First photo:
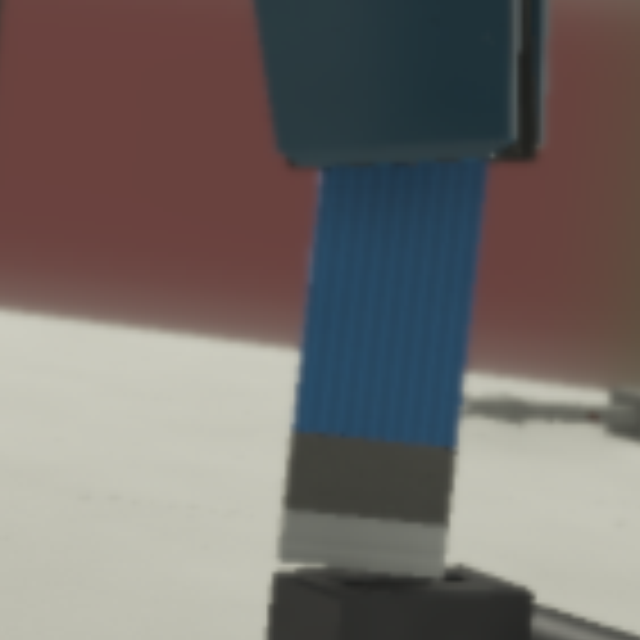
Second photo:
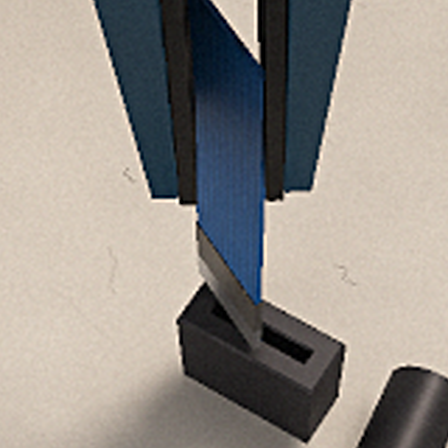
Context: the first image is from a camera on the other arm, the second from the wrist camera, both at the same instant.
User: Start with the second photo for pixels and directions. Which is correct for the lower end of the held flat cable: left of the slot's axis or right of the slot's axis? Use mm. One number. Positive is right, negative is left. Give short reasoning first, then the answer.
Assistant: Tip at x=229, y=308, slot at x=260, y=330
Gap along the axis ≈ 0.8 mm
Pushed straight in, it lands at x=229, y=312
Its miss has a component of 31.1 px left
Scale that way ≈ 8.12 px/mm
Offset = 31.1 / 8.12 = 3.8 mm
=> -3.8

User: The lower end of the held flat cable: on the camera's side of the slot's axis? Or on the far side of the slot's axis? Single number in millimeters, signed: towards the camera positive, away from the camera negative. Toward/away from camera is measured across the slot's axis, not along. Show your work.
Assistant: The second photo: tip at x=229, y=308, slot at x=260, y=330
The first photo: tip at x=359, y=568, slot at x=405, y=578
Let g be the gap along the axis, d the offset away from the second photo's camera, and s the offset to the right in the second photo
s ≈ -3.8 mm
In the second photo it looks 2.7 mm out along the axis: 0.5 g + 0.87 d + 0.02 s = 2.7
In the first photo it looks 0.2 mm out along the axis: 0.98 g + 0.05 d + 0.2 s = 0.2
Solving: g = 0.8 mm, d = 2.7 mm
=> -2.7

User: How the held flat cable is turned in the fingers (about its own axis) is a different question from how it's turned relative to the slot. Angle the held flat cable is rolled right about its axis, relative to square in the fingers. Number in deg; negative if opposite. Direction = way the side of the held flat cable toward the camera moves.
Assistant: 30

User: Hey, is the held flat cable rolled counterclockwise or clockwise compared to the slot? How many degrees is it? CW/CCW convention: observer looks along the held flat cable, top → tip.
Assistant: 26° clockwise

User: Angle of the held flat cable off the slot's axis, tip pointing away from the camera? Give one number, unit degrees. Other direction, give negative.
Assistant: 0

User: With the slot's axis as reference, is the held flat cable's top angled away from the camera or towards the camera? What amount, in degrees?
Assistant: 0°

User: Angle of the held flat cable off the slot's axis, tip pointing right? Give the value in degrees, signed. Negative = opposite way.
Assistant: -1

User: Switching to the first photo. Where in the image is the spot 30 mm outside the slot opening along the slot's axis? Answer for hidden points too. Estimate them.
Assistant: x=448, y=195

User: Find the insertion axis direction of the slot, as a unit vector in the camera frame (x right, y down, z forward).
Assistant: [-0.11, 0.99, 0.00]

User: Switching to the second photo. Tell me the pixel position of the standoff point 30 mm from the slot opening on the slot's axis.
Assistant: x=262, y=170

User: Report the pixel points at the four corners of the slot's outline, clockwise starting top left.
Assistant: x=218, y=299, x=311, y=350, x=304, y=362, x=210, y=310

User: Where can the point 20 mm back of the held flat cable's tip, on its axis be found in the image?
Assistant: x=228, y=206

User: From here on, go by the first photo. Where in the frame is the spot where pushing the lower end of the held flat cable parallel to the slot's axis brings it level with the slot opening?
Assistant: x=358, y=579
